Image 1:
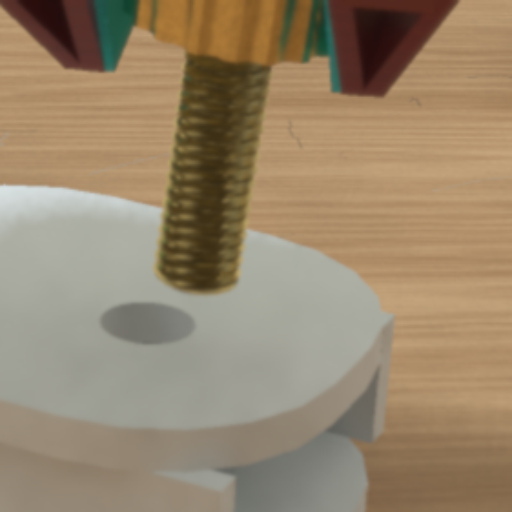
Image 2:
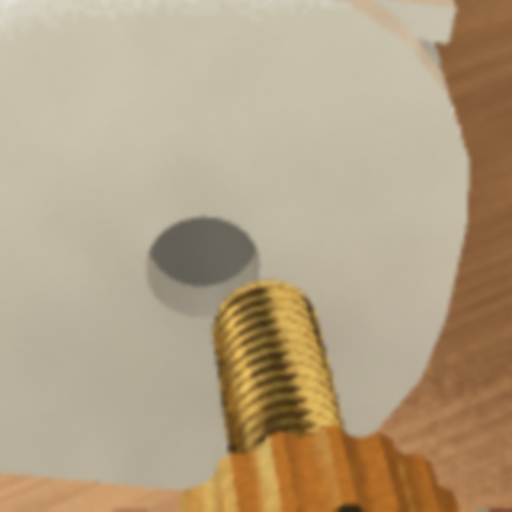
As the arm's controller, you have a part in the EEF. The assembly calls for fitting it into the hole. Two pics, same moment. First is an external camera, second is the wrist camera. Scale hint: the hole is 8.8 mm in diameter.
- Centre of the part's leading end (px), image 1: (195, 277)
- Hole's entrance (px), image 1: (147, 322)
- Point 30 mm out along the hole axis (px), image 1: (164, 8)
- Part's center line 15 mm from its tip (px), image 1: (219, 122)
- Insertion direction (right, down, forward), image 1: [-0.07, 0.86, 0.51]
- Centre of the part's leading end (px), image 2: (264, 323)
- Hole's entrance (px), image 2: (202, 267)
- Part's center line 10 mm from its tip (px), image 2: (281, 409)
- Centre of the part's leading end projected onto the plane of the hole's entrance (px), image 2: (261, 277)
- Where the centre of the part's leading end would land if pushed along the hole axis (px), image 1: (192, 336)

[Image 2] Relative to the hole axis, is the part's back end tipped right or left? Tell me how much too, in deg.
5° right

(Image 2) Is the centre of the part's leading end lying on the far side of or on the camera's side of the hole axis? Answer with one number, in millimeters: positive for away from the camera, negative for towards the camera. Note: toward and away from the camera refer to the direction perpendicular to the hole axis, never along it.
1.2

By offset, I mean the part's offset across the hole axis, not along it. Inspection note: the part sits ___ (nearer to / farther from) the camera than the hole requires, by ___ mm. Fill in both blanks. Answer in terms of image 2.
Farther from, 1.2 mm

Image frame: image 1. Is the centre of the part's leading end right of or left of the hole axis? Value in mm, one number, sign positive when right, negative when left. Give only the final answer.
4.1

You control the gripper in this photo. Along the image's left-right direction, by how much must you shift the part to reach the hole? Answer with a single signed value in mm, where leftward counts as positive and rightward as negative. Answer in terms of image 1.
+4.1 mm

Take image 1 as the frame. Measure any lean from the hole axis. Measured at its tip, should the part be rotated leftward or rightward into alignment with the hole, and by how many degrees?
Rightward, 5°

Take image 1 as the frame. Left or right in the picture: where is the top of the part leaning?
Right
